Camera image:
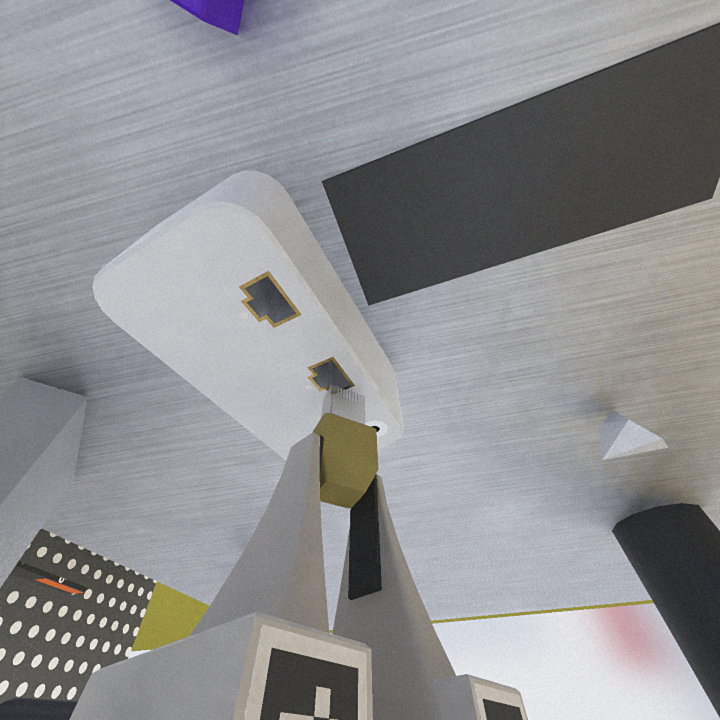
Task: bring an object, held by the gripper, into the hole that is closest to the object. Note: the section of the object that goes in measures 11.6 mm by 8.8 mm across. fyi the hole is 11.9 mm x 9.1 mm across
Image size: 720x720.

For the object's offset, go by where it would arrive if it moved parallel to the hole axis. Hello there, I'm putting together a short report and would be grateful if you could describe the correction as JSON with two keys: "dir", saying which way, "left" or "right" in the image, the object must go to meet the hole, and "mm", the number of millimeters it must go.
{"dir": "left", "mm": 4.0}

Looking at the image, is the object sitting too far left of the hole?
No

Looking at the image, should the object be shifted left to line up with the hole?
Yes

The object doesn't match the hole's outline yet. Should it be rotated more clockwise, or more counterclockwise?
It should be rotated more clockwise.

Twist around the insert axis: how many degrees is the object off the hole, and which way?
36.3°, counterclockwise

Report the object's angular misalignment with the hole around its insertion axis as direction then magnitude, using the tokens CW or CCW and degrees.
CCW 36.3

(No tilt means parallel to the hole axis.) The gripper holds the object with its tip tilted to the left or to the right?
The tip is tilted to the right.

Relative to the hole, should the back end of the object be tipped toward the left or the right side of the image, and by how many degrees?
Toward the right side, 2.3 degrees

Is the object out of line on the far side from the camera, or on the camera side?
On the far side from the camera, 7.5 mm.

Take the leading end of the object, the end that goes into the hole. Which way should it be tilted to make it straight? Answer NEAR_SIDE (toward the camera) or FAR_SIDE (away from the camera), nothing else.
NEAR_SIDE

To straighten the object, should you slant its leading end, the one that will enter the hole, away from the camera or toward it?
toward
